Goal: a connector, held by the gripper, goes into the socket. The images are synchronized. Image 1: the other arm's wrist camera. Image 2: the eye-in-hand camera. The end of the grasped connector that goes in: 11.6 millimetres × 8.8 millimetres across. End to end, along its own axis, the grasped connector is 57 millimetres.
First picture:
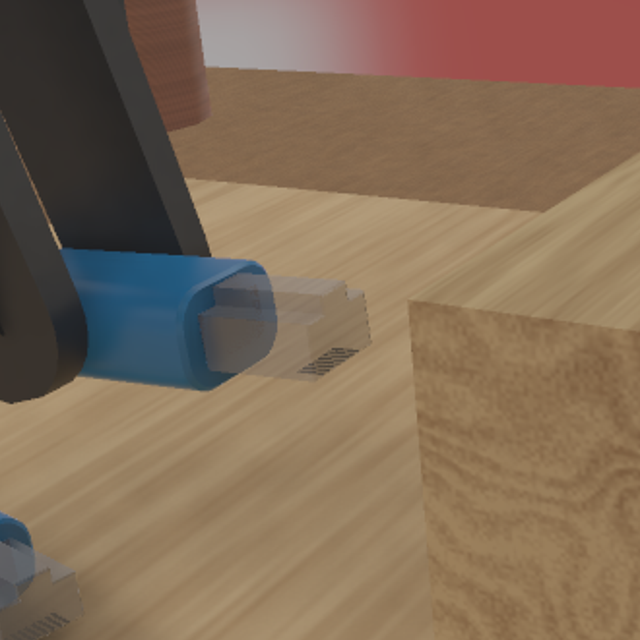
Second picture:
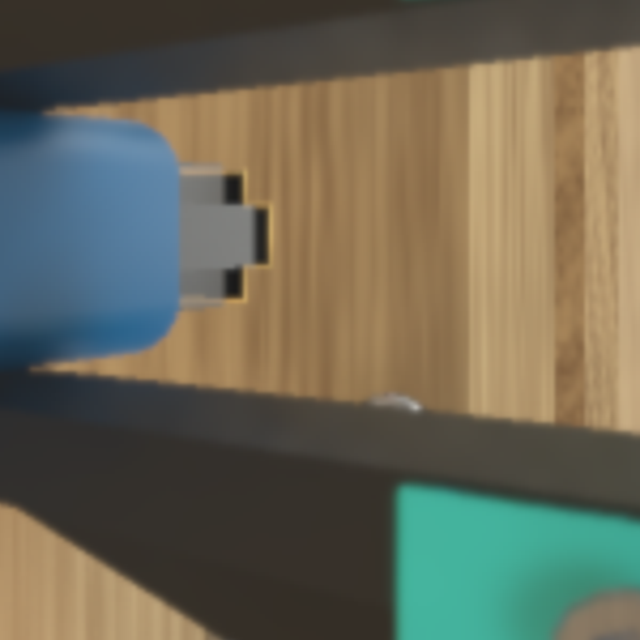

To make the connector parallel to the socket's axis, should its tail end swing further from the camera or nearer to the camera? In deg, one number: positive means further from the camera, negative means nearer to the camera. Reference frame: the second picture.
-3
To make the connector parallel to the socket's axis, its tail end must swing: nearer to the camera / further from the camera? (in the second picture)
Nearer
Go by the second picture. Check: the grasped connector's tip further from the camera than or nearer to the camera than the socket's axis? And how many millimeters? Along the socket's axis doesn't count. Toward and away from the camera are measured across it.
Nearer, 6 mm
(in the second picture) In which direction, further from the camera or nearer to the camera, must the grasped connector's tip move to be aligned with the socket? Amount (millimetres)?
Further, 6 mm
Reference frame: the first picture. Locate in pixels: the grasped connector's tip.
(341,335)
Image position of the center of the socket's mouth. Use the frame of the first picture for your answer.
(533,420)
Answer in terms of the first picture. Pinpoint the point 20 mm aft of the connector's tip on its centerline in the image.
(198,322)
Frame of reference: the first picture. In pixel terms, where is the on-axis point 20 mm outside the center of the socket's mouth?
(371,391)
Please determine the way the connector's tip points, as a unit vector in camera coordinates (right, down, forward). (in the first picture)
[0.88, 0.11, -0.46]
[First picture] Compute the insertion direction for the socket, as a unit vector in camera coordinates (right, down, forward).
[0.88, 0.17, -0.44]
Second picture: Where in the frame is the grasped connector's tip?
(183,235)
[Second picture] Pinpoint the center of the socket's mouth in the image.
(202,236)
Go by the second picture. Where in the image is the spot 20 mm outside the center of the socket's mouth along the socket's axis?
(120,235)
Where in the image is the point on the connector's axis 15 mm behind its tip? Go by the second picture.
(97,237)
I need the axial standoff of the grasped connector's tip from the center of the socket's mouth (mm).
23 mm
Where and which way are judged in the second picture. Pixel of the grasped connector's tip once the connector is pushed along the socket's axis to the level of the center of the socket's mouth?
(275,236)
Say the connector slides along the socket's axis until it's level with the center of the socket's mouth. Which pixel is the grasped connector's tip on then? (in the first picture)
(531,364)
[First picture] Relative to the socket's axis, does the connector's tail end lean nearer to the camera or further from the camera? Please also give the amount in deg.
Further, 1 deg
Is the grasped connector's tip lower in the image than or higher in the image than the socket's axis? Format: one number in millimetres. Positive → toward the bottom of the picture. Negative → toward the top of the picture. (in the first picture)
-6
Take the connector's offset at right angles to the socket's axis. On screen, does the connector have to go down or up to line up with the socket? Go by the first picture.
Down
